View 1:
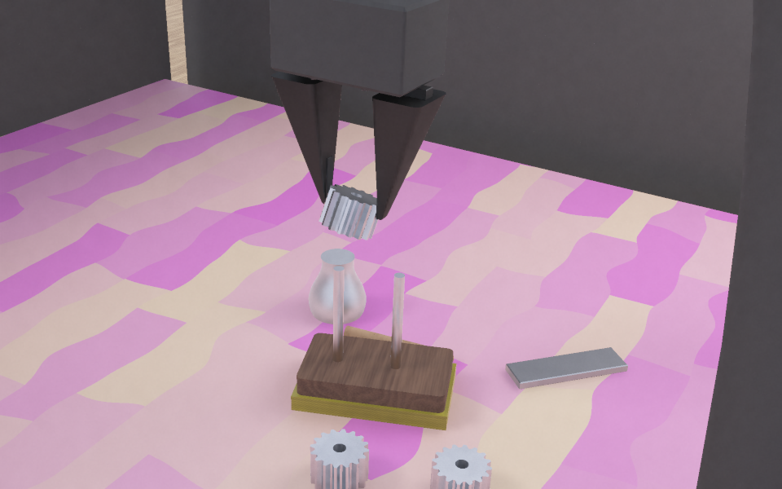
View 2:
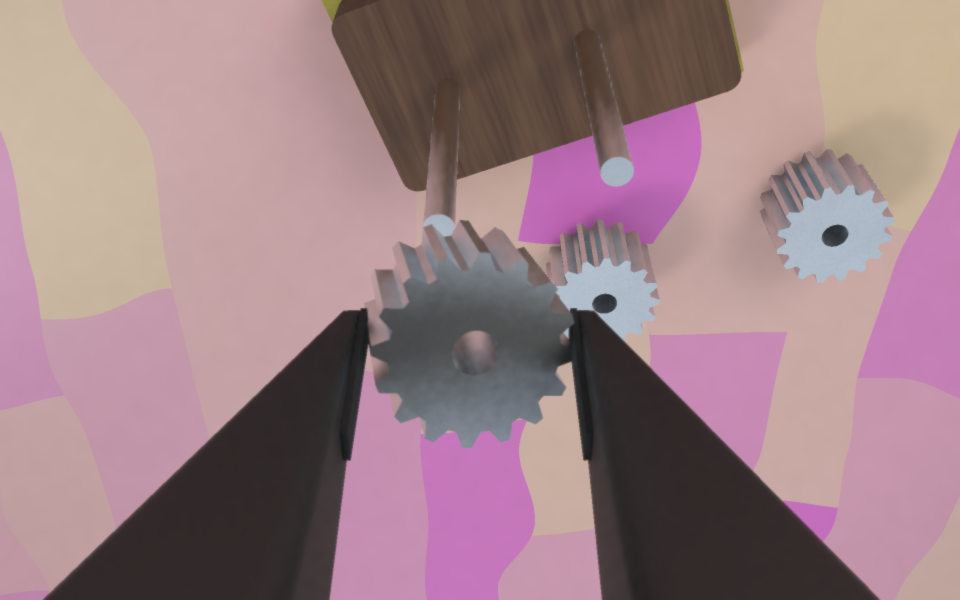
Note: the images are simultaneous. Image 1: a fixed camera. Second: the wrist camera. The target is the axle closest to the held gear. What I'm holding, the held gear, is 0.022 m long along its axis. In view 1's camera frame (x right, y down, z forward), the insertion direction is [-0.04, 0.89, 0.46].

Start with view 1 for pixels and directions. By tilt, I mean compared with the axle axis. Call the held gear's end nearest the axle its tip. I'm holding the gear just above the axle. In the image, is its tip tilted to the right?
No
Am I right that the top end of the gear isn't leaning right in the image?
No
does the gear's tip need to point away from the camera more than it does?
yes
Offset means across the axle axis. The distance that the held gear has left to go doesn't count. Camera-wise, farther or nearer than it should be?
Nearer
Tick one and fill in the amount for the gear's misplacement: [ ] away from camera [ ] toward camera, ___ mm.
Toward camera, 1.9 mm
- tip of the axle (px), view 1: (338, 268)
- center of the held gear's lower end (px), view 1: (345, 228)
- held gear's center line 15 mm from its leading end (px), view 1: (353, 205)
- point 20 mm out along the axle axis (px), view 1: (339, 240)
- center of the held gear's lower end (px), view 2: (456, 310)
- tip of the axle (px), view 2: (439, 228)
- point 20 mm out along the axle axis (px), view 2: (435, 283)
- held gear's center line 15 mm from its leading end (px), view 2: (468, 338)
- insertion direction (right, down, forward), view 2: [0.00, -0.59, 0.81]
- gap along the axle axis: 29.2 mm
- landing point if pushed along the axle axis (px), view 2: (459, 226)
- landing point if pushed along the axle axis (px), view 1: (344, 270)
